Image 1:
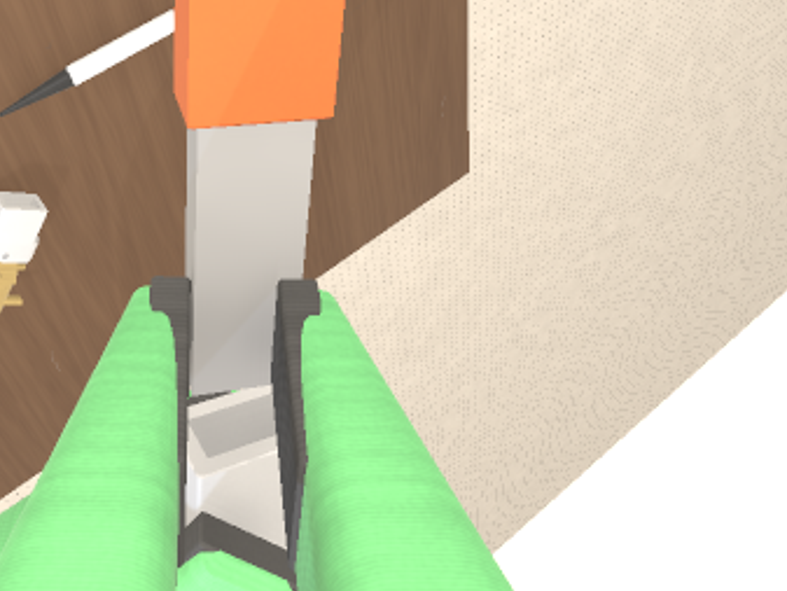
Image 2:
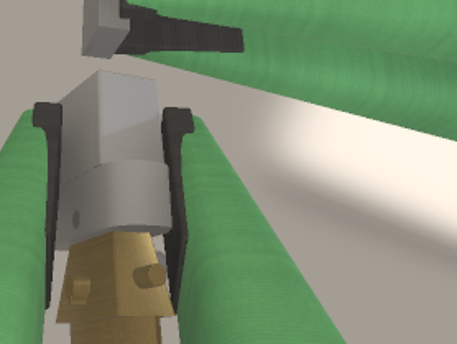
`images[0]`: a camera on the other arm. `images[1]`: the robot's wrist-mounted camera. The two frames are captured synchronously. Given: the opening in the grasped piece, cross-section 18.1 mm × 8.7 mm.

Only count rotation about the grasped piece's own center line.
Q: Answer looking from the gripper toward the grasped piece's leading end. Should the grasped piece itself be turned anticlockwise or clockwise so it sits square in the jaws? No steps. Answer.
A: Anticlockwise
